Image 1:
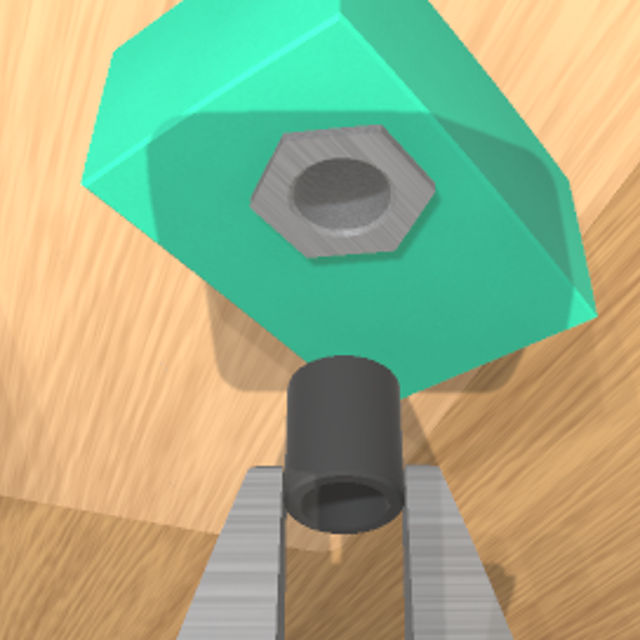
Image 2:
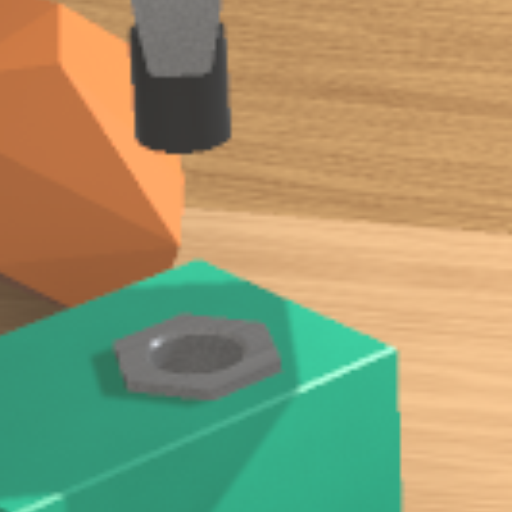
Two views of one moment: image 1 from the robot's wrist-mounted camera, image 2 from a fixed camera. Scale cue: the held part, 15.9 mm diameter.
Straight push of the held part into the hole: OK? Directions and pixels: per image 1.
Yes. It's lined up and straight, so push it straight in.
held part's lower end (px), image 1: (343, 390)
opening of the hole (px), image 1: (342, 198)
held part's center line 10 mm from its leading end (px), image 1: (344, 449)
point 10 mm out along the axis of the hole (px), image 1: (342, 240)
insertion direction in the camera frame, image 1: [0.01, -0.88, 0.48]
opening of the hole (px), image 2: (197, 350)
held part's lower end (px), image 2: (183, 135)
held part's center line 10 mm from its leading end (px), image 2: (180, 79)
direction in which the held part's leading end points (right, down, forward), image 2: [-0.01, 0.89, 0.45]
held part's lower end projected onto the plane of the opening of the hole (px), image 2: (197, 350)
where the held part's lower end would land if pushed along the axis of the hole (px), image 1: (342, 198)
